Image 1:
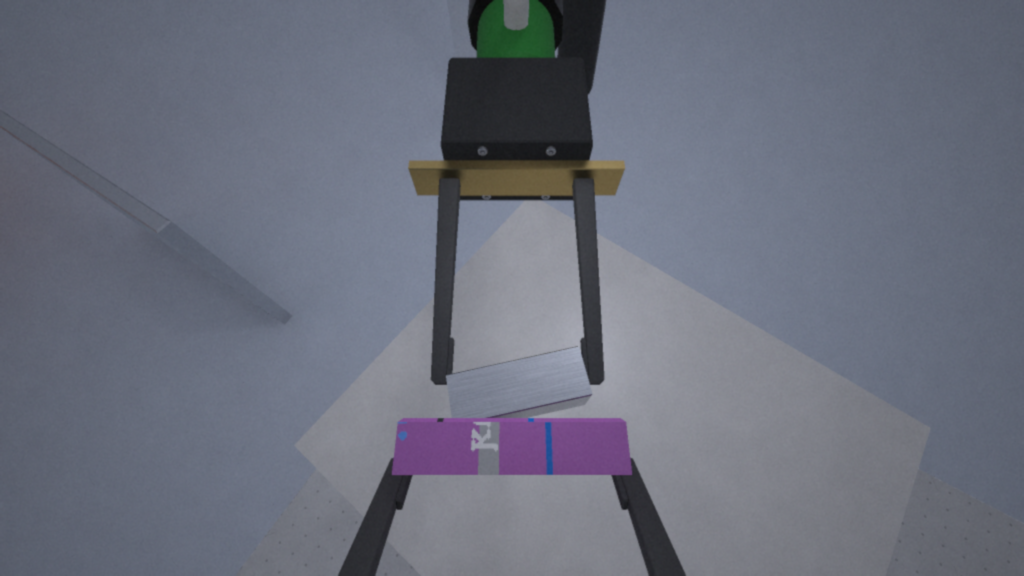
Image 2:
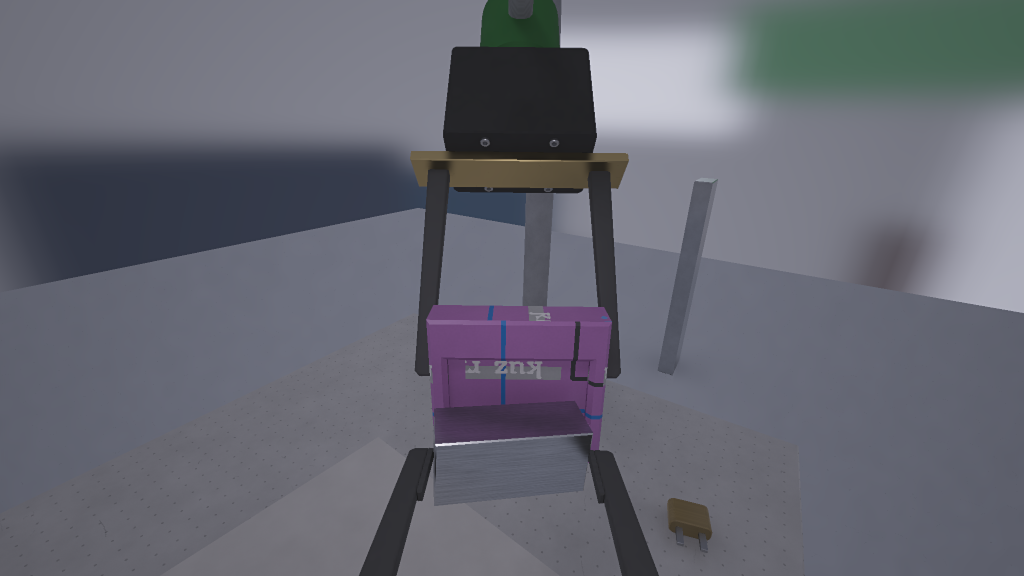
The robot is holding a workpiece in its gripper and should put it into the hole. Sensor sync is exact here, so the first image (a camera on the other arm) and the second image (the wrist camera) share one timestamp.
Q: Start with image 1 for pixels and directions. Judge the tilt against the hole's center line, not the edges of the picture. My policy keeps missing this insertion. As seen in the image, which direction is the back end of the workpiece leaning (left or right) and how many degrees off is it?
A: Left, 12 degrees
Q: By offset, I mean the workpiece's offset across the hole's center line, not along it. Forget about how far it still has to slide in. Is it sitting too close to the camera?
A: No
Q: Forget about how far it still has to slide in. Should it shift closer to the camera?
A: Yes
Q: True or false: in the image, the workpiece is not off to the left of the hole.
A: True
